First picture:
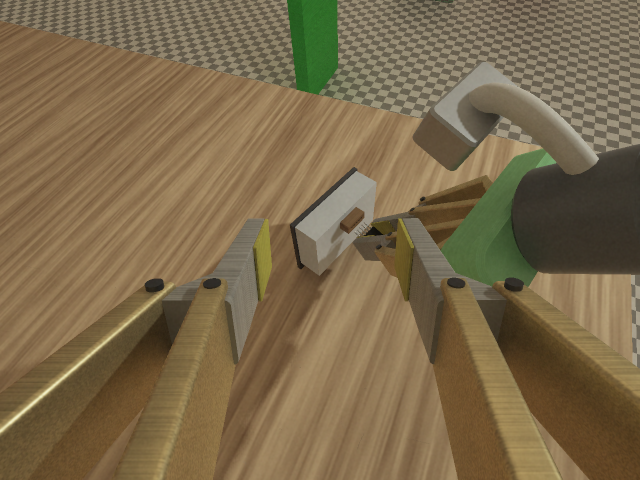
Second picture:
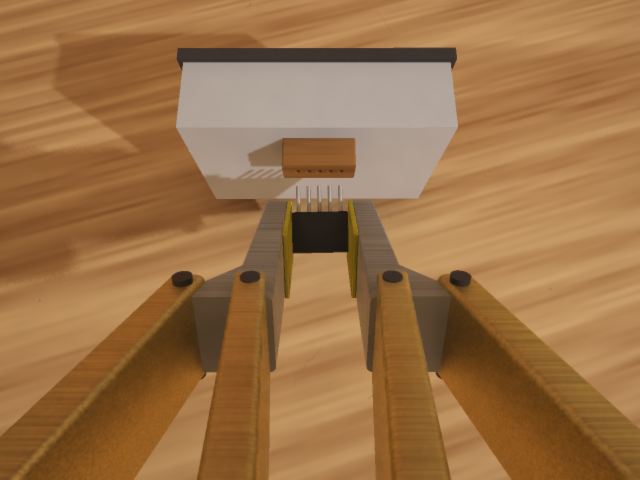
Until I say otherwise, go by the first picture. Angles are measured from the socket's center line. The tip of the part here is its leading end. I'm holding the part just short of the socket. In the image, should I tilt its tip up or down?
Down
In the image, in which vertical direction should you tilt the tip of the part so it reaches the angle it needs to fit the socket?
Down
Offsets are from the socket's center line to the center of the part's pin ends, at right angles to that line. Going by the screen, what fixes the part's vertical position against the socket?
Bring it higher
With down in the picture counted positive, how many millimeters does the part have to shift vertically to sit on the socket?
-2.0 mm
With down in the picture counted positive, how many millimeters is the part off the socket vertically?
2.0 mm
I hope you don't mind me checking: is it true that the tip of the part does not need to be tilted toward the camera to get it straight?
Yes
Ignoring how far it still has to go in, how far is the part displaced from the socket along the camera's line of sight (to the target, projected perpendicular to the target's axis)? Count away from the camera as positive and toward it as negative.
+3.2 mm
